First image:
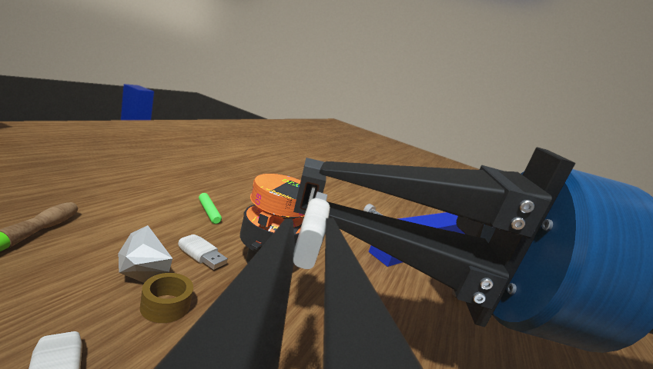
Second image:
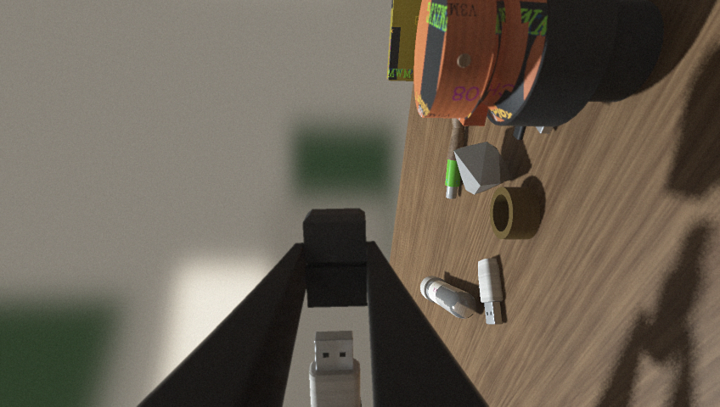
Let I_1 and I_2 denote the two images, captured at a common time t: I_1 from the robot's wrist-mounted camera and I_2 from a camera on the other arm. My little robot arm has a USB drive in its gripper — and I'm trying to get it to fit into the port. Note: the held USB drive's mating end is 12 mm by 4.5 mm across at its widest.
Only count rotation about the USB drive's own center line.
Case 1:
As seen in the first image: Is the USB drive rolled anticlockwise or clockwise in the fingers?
clockwise
